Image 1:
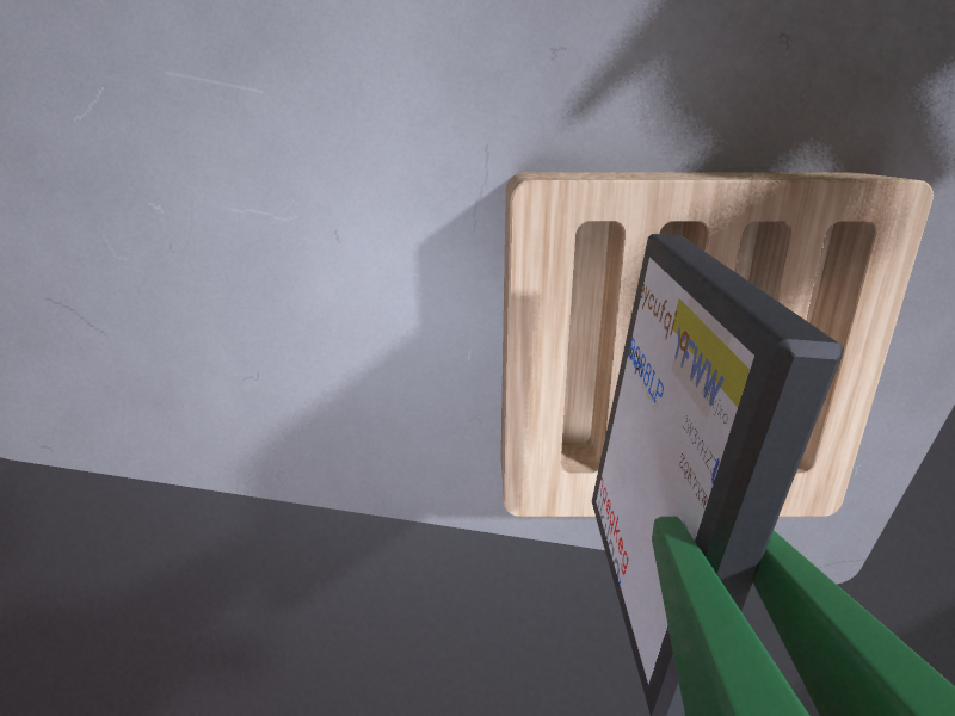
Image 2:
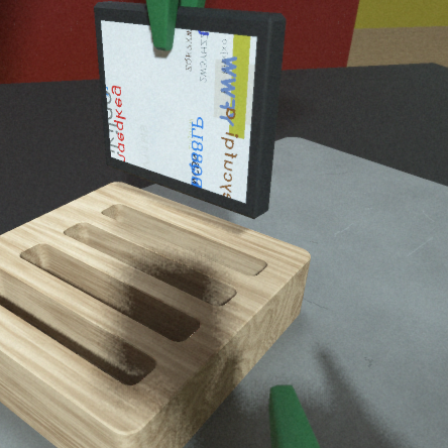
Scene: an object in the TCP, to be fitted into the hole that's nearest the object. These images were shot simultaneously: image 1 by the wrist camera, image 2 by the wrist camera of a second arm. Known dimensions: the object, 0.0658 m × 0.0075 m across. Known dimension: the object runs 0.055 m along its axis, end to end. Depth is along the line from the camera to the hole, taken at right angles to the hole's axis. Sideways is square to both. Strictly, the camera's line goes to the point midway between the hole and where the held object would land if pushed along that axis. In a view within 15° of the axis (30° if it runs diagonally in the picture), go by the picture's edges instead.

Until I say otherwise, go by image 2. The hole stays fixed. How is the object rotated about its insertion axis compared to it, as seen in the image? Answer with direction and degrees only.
clockwise 5 degrees
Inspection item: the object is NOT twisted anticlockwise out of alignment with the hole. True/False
True
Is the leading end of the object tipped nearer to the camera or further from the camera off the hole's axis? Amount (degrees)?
Nearer, 2°
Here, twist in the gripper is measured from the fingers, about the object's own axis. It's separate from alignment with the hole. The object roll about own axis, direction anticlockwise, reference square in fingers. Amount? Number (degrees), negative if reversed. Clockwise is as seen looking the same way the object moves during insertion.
-5
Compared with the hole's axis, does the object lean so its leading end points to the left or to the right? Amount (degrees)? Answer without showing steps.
Right, 2°
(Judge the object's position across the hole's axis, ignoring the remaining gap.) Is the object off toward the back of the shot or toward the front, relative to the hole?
Toward the front
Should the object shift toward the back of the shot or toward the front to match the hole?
Toward the back
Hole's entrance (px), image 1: (589, 359)
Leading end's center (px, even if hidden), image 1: (632, 382)
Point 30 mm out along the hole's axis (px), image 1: (616, 414)
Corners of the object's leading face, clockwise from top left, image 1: (651, 238), (677, 240), (616, 498), (595, 497)
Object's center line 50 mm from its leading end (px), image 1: (720, 547)
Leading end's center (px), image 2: (179, 188)
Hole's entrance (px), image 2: (177, 235)
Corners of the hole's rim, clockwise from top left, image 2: (98, 212), (118, 201), (270, 262), (253, 277)
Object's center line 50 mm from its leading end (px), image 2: (178, 26)
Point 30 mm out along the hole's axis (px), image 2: (180, 158)
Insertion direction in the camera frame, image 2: [-0.02, 0.85, 0.53]
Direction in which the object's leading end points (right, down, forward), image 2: [0.01, 0.87, 0.50]
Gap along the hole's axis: 2.2 cm
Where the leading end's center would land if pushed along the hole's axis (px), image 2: (177, 244)
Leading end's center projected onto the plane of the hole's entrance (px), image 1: (610, 346)
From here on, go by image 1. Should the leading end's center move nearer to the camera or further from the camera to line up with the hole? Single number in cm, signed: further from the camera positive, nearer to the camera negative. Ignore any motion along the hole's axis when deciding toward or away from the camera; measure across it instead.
0.0
